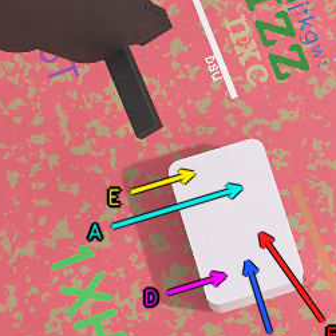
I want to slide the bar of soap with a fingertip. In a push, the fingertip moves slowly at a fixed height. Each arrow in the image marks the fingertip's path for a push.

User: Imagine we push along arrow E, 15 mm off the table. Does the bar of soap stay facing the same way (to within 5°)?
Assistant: No

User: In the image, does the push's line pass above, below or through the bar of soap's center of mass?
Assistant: Above it

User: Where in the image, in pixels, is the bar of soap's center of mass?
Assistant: (236, 226)

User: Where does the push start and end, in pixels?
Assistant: From (132, 191) to (192, 173)
